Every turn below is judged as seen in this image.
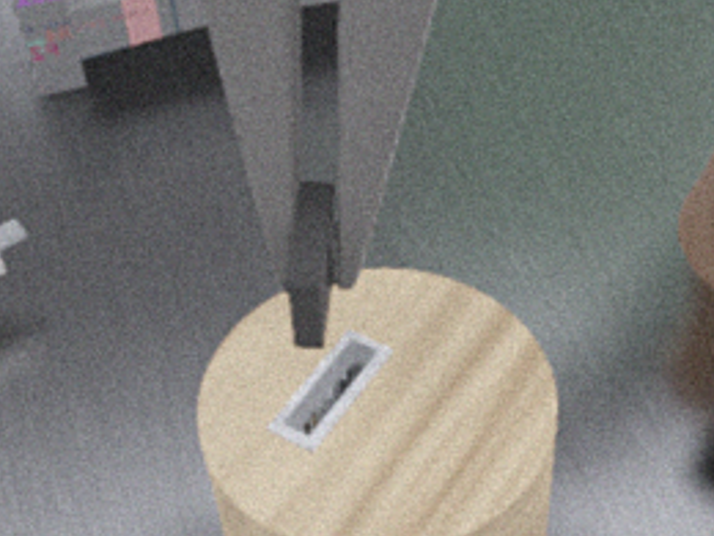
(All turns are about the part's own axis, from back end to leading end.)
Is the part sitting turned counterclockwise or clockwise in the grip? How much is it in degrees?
0°
